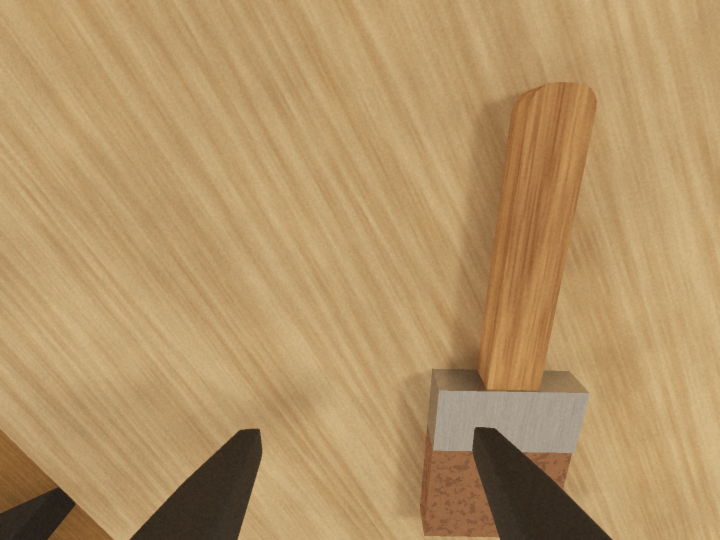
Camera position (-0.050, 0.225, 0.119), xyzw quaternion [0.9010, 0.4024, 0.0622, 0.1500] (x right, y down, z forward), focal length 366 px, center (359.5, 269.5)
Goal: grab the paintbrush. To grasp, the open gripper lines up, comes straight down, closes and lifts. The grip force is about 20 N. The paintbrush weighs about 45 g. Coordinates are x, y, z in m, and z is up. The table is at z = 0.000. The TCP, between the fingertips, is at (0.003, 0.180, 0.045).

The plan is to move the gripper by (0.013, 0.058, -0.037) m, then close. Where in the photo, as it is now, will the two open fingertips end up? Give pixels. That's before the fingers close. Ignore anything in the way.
(445, 281) and (612, 279)

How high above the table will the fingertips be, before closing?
0.008 m

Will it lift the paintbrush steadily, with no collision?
Yes.
